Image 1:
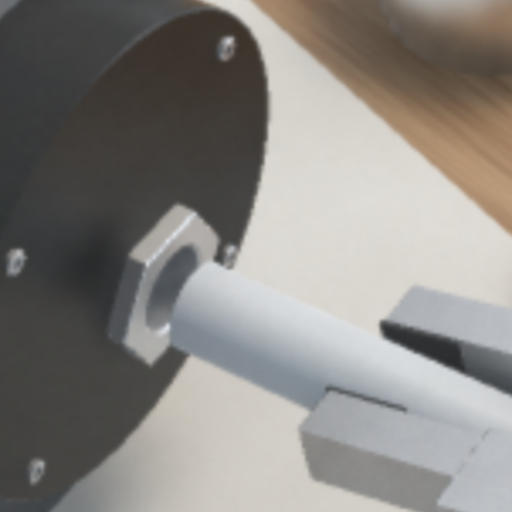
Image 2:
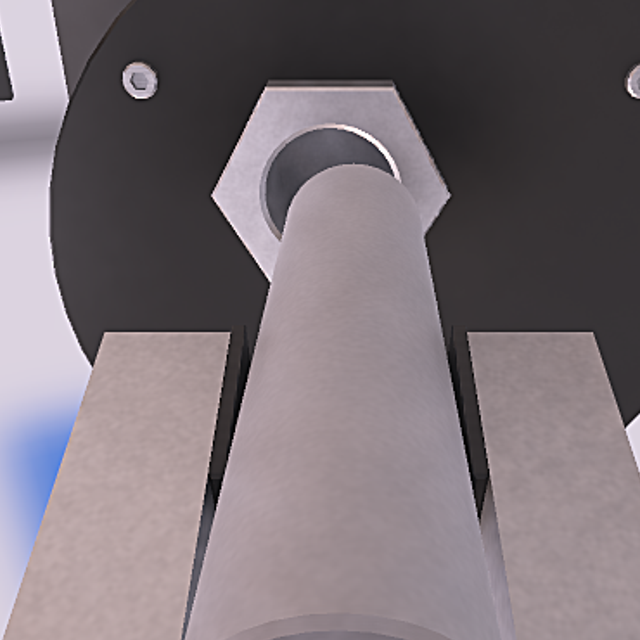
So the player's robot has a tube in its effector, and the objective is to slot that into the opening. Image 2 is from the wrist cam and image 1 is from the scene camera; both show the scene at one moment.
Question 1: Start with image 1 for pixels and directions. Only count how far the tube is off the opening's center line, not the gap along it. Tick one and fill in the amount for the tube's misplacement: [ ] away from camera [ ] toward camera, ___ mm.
Toward camera, 4 mm
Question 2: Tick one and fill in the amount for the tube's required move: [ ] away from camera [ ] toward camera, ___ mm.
Away from camera, 4 mm
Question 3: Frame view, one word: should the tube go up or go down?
up
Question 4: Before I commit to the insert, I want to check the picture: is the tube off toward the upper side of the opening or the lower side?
It's off toward the lower side in the picture.
